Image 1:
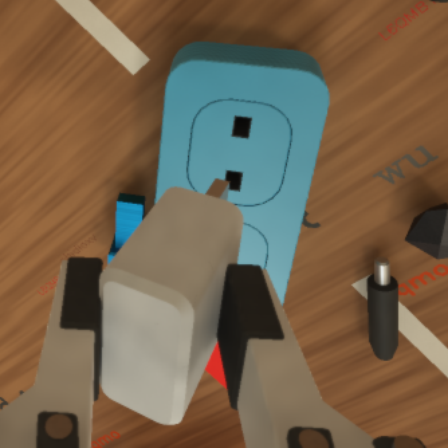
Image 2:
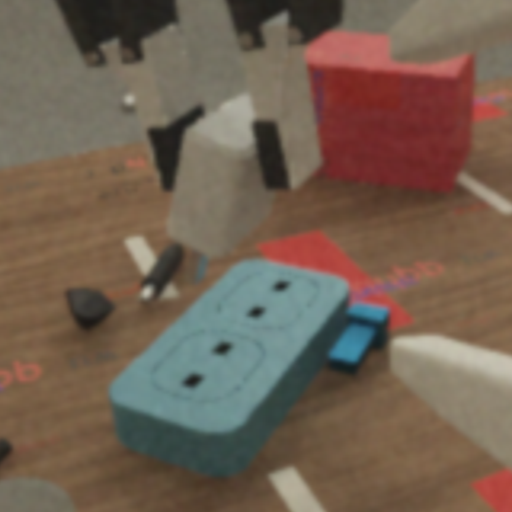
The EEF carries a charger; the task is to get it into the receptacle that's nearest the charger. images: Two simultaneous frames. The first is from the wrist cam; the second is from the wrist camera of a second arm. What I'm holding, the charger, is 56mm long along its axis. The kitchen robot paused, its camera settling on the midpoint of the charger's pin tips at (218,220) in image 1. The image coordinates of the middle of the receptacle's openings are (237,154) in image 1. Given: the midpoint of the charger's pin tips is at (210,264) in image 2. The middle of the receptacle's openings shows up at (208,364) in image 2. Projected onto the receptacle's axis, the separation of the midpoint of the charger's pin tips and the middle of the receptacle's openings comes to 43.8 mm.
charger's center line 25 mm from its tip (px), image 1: (187,271)
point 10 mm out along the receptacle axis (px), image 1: (237,168)
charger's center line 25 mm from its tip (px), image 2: (224,203)
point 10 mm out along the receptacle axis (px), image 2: (206,341)
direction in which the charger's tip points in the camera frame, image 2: [-0.24, 0.84, 0.49]
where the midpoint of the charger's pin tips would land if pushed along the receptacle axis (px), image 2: (219,369)
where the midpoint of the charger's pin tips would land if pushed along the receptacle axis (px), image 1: (222,149)

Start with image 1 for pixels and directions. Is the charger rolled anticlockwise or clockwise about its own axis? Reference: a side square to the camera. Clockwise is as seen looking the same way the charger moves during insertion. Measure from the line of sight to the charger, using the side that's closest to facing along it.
anticlockwise

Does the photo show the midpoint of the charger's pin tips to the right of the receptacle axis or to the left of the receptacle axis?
left

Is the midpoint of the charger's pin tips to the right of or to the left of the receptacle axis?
left

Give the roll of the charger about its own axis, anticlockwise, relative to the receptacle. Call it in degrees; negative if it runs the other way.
1

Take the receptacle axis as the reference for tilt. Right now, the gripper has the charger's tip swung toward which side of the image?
Right

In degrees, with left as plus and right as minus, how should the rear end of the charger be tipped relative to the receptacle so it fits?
-16°
